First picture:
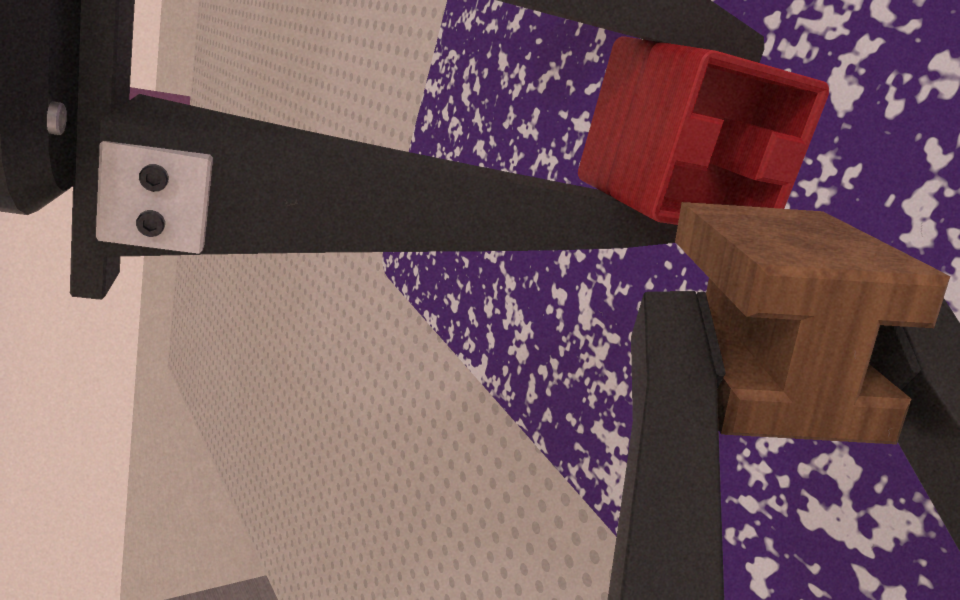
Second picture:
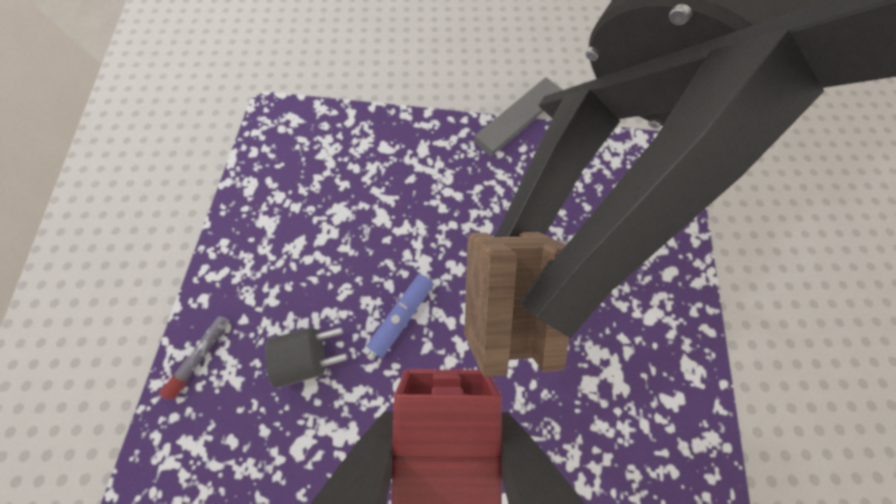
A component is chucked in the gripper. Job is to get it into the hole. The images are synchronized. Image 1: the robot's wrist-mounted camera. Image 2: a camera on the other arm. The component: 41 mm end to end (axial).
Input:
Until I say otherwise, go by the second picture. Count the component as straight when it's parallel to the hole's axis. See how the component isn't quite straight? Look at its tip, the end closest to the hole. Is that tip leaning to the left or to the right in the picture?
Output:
Left
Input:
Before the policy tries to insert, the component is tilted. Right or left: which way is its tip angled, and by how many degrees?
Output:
Left, 2 degrees
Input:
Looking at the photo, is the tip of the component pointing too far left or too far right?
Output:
It's pointing too far left.
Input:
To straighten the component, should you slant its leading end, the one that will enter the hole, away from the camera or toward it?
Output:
toward
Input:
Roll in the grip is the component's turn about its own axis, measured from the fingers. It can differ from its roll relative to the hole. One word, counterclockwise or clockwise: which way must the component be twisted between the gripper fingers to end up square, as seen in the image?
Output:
counterclockwise
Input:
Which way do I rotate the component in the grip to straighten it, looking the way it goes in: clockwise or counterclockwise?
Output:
counterclockwise
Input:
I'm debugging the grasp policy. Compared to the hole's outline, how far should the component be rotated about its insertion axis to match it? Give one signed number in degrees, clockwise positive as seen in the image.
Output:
9°
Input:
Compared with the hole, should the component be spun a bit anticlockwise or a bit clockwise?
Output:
clockwise
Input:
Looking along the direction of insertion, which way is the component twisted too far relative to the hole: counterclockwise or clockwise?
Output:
counterclockwise
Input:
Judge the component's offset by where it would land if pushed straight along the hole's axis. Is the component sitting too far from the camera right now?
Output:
Yes
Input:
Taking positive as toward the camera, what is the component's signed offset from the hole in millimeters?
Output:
-2.5 mm
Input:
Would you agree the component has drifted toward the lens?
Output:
No
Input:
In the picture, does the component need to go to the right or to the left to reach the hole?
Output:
It needs to go to the left.
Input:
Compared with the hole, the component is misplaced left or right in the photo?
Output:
Right
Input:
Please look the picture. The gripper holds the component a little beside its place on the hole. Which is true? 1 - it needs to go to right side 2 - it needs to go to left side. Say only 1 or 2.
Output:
2
